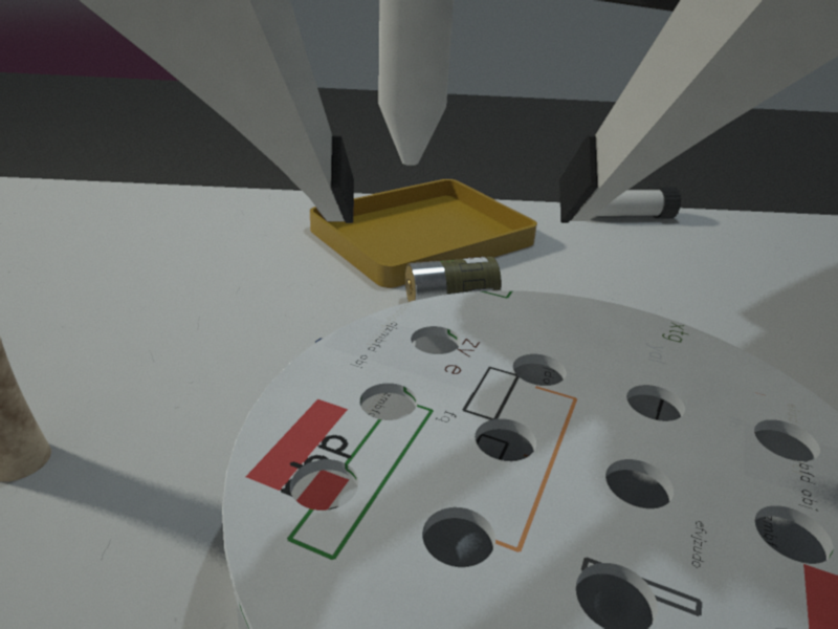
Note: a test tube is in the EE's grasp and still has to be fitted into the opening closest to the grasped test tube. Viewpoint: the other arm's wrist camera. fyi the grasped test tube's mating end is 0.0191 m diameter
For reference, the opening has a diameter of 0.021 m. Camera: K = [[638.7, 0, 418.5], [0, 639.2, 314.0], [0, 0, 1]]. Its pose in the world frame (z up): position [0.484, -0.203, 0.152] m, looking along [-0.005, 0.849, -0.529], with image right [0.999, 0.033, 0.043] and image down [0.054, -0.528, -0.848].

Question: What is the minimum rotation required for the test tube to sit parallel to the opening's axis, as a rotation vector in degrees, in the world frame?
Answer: [-3, 0, 0]

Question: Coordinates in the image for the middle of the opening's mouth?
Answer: [388, 400]

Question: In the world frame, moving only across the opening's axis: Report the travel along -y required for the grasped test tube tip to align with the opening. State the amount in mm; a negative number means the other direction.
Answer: +5.1

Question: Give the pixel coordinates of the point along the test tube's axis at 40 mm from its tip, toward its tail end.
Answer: [416, 16]

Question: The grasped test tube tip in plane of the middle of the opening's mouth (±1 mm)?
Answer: no

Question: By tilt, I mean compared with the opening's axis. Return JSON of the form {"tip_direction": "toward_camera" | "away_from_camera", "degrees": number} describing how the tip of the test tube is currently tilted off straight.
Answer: {"tip_direction": "away_from_camera", "degrees": 3}

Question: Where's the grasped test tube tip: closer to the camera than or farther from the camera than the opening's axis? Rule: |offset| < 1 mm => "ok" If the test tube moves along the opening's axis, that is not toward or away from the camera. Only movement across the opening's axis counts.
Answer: farther

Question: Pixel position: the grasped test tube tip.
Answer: [410, 162]

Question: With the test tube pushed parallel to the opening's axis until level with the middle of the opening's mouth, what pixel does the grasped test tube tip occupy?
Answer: [401, 392]

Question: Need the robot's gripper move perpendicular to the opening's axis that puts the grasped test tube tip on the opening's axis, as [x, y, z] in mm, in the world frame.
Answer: [-4.5, -5.1, 0.0]

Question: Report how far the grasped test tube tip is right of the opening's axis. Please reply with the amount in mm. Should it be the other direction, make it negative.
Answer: +4.7

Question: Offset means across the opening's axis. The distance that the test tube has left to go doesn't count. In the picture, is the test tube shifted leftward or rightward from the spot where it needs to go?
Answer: It's shifted rightward.

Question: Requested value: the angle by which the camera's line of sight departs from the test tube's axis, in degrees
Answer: 68 degrees

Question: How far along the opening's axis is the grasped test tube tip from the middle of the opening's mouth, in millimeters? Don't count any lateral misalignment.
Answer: 87.5 mm

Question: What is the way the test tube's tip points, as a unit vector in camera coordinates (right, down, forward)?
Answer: [-0.05, 0.82, 0.58]
